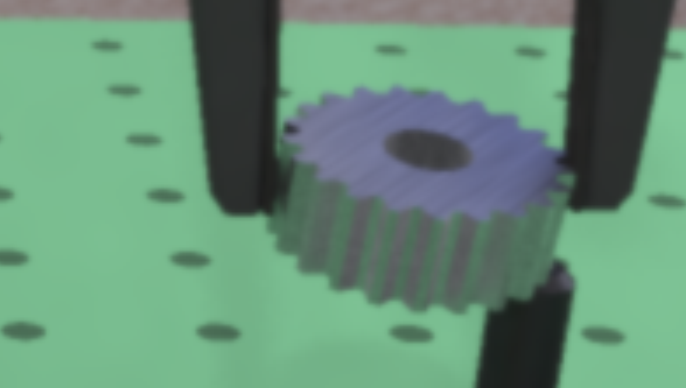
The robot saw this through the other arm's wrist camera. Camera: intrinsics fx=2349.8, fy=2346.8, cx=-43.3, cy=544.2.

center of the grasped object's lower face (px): [407, 241]
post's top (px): [535, 265]
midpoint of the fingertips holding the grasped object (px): [418, 208]
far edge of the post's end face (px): [536, 255]
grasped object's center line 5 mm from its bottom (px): [417, 195]
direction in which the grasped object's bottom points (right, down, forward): [-0.09, 0.80, 0.59]
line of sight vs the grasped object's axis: 63°
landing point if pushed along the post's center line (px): [404, 261]
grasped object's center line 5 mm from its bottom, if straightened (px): [413, 192]

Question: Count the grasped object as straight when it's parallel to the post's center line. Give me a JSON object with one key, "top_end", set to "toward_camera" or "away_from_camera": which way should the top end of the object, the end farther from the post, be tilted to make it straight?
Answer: {"top_end": "away_from_camera"}

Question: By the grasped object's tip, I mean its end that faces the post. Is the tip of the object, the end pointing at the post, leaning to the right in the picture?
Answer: No

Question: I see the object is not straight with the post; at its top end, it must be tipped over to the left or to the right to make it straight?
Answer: It must be tipped to the left.

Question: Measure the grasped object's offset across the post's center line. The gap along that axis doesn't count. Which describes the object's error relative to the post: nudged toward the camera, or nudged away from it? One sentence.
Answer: It's nudged toward the camera.
